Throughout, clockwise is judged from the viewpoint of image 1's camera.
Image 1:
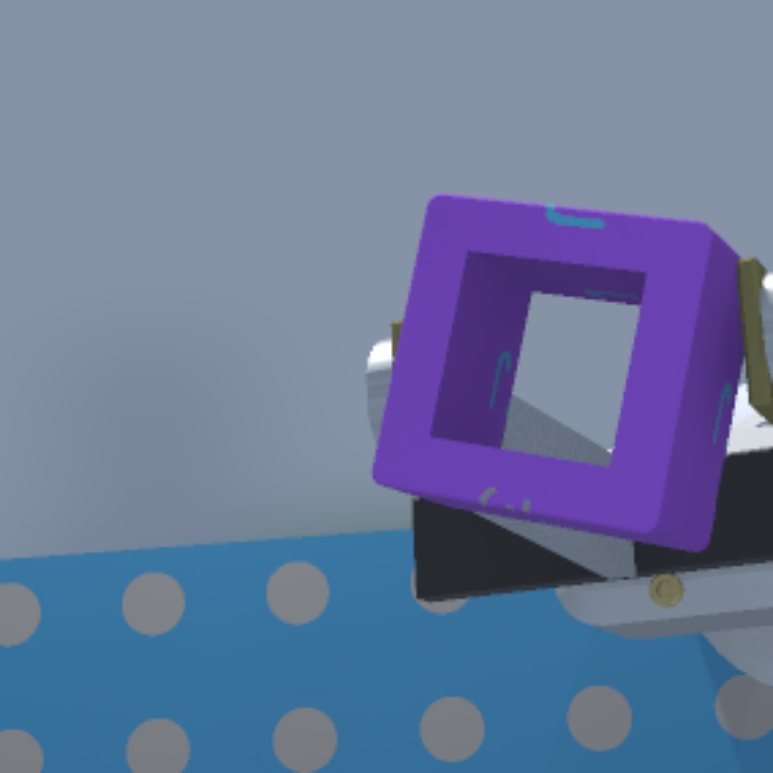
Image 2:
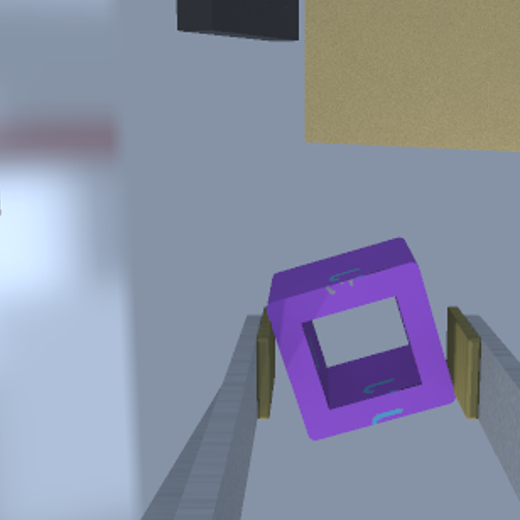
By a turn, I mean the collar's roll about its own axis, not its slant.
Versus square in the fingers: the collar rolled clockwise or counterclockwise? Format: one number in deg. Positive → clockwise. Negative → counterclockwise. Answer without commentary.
17
